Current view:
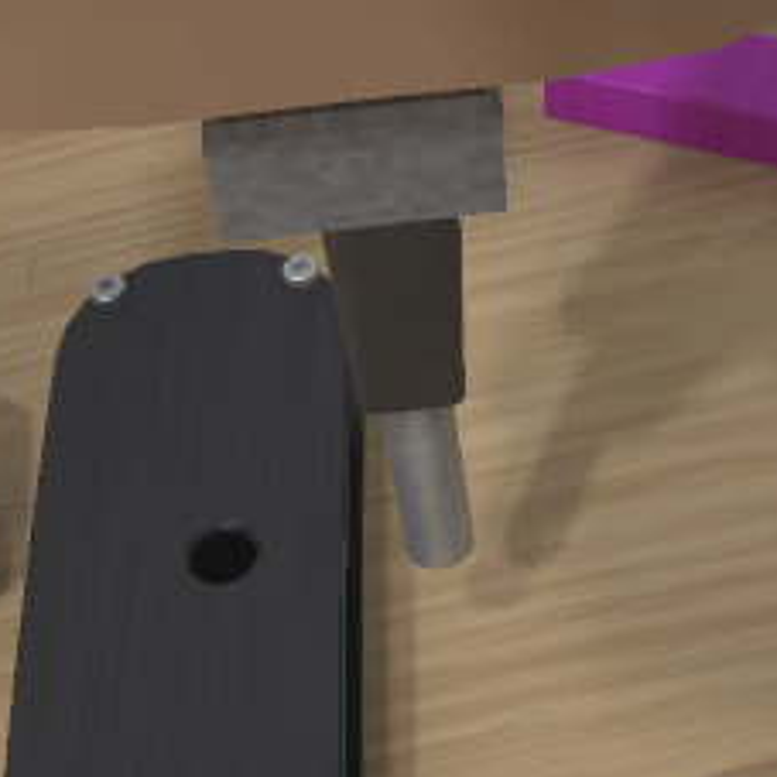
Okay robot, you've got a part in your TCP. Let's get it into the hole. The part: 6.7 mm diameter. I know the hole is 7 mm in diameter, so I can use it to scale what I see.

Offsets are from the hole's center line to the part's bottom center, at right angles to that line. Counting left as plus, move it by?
21.2 mm

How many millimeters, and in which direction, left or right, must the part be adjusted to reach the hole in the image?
21.2 mm, left

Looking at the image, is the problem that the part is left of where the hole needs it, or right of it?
It's right of it.

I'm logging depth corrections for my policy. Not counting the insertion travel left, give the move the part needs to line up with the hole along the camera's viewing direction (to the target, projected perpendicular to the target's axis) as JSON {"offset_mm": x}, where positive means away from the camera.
{"offset_mm": 10.4}

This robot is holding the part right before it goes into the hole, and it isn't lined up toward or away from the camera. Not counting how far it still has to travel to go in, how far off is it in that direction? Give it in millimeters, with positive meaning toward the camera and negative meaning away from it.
+10.4 mm

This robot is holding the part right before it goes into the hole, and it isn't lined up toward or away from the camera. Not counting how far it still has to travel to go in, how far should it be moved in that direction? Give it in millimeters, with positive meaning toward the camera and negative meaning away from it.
-10.4 mm

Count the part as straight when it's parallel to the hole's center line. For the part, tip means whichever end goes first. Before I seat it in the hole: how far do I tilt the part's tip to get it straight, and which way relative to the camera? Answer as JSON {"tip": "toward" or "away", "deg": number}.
{"tip": "away", "deg": 9}
